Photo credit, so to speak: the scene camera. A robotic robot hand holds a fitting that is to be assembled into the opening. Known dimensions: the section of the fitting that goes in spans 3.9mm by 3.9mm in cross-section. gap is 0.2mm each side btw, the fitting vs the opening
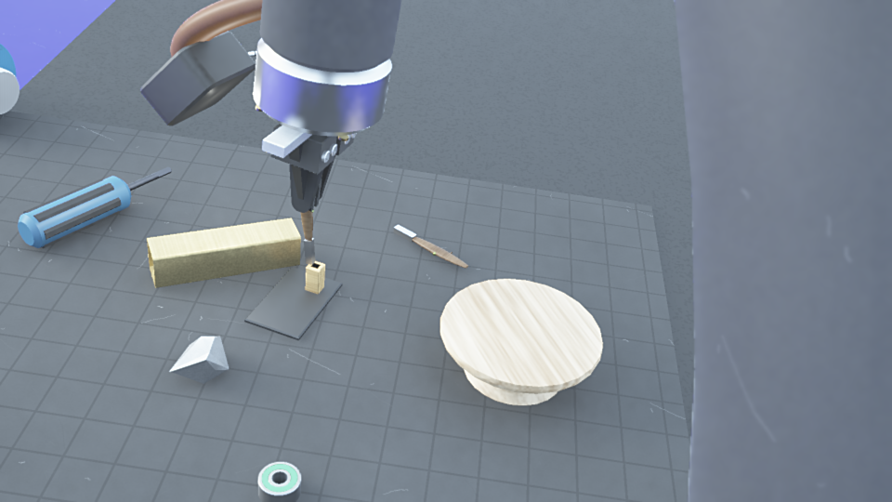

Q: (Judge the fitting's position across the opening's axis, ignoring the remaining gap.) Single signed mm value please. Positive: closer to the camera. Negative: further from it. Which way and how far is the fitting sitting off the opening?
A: -2
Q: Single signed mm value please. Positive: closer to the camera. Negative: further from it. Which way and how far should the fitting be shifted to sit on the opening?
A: 2
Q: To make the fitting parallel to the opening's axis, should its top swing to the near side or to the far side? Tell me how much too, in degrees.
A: 6.3 degrees to the near side
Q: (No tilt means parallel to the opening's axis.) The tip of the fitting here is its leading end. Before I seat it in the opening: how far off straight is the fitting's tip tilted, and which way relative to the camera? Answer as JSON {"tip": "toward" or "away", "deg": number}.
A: {"tip": "toward", "deg": 6.3}
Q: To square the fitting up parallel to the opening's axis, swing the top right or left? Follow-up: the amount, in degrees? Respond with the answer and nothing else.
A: 5.6 degrees right
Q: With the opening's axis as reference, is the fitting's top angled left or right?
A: Left
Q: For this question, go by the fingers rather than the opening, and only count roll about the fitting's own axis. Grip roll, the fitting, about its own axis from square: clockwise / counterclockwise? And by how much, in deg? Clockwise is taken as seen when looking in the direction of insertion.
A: Hard to tell from this view: somewhere between 31.0 degrees clockwise and 22.0 degrees counterclockwise. I'd look again from closer, or from another side.
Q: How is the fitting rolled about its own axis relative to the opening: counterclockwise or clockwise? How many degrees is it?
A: Hard to tell from this view: somewhere between 22.0 degrees clockwise and 31.0 degrees counterclockwise. I'd look again from closer, or from another side.
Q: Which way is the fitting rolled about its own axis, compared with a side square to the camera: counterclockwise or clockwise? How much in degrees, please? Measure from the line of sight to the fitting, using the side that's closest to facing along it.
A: Can't tell exactly from this view: somewhere between 60.0 degrees clockwise and 7.0 degrees clockwise. I'd look again from closer, or from another side.
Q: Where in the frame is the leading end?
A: (310, 262)
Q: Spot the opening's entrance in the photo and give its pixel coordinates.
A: (315, 265)
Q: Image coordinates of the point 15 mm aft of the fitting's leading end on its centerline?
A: (308, 238)
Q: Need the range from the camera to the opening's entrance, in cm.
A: 50.2 cm
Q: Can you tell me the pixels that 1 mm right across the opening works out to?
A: 1.9
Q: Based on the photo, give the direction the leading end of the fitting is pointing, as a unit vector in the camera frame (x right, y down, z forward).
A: [-0.01, 0.86, 0.50]
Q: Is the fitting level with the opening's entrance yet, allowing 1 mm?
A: Yes
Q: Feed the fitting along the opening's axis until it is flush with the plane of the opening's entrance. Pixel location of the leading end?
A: (310, 263)
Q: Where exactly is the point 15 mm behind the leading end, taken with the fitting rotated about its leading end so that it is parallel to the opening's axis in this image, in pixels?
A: (311, 239)
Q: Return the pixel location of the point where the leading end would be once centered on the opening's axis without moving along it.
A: (315, 265)
